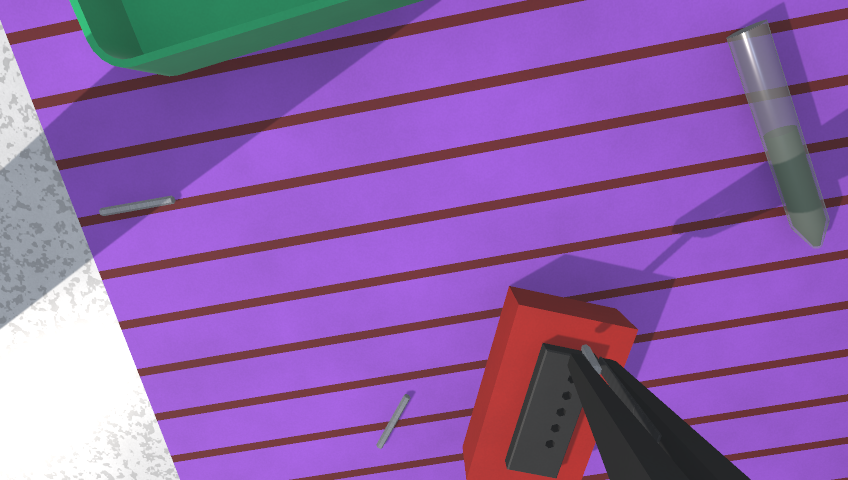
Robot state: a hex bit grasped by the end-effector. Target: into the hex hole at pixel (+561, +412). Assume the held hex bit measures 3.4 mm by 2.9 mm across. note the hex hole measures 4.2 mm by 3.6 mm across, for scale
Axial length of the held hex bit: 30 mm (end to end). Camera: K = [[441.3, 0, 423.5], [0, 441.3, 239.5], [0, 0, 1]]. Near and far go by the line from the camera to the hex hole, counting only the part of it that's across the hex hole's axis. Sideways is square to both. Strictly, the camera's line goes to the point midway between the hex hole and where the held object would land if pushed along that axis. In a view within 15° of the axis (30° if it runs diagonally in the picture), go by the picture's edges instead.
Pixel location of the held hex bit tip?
(585, 348)
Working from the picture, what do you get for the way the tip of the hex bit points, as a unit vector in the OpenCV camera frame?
[0.24, 0.01, 0.97]
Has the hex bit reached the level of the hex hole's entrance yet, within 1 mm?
Yes
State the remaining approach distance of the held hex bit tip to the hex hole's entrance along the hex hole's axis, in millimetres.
1 mm
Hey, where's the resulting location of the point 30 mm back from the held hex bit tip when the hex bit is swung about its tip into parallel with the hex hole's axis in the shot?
(619, 395)
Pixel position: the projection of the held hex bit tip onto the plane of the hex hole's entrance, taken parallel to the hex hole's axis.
(584, 347)
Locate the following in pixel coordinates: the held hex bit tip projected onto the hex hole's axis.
(561, 413)
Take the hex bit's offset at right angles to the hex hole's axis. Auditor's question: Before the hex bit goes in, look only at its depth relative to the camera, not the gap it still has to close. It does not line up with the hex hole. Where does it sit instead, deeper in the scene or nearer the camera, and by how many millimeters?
Nearer the camera, 21 mm
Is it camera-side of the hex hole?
Yes.
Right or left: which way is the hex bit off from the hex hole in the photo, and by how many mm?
Right, 20 mm
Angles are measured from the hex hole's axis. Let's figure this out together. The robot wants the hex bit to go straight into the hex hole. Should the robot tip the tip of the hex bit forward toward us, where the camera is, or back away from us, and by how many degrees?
Forward toward us, 20.1 degrees.
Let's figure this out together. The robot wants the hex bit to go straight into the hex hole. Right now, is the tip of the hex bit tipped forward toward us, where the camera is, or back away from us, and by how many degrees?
Back away from us, 20.1 degrees.
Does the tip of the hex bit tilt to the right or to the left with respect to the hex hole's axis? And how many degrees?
Right, 4.3°
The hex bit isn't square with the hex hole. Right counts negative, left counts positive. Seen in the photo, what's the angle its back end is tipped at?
4.3°
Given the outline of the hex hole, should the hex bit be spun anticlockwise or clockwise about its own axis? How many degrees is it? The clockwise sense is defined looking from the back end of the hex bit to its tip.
Unclear from this view: probably between 14.0° clockwise and 18.0° anticlockwise. I'd look again from closer, or from another side.
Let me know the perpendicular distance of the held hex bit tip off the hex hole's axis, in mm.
29 mm
